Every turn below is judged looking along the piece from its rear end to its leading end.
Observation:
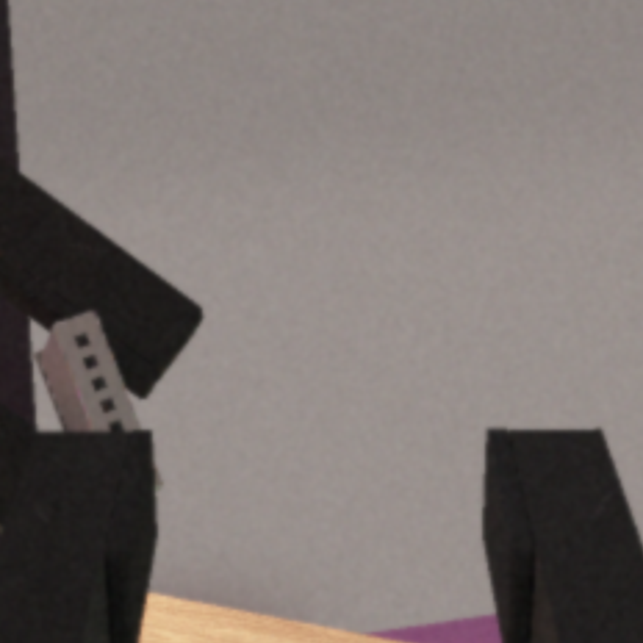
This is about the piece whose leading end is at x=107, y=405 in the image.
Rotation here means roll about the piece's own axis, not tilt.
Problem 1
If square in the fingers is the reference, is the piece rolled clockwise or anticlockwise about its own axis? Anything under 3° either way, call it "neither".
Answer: anticlockwise

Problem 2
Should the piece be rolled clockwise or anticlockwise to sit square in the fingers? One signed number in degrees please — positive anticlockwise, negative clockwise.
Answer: -32.0
